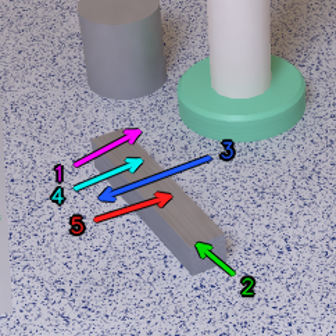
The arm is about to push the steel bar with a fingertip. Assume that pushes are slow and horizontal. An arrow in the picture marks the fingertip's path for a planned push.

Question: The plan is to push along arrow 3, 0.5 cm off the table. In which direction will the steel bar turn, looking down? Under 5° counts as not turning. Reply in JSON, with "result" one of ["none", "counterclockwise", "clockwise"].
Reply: {"result": "counterclockwise"}
